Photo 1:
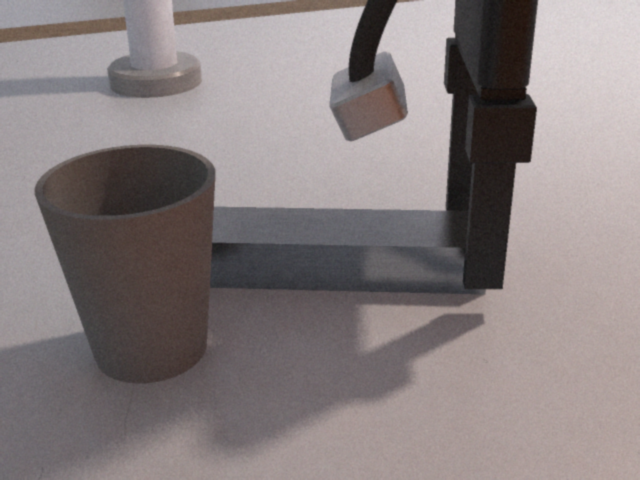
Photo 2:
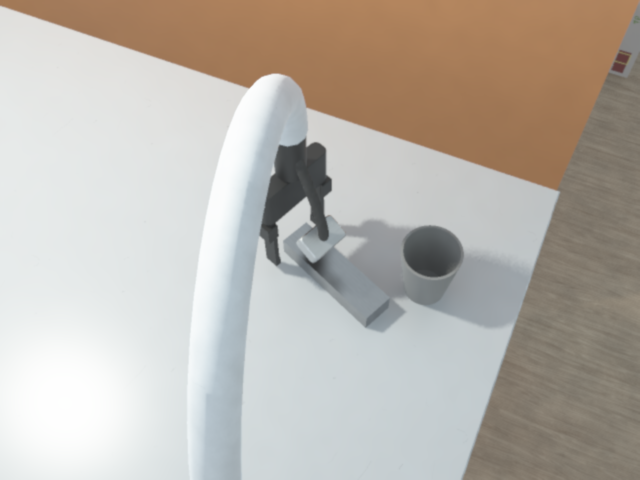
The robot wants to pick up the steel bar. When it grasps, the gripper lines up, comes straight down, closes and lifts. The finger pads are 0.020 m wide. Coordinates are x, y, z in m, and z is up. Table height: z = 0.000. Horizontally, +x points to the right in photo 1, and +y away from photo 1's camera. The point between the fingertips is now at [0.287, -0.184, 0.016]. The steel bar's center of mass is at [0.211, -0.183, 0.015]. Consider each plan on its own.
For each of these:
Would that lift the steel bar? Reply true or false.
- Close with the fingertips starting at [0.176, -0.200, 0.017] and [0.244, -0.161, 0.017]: false
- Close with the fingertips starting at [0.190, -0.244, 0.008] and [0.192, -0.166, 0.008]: false
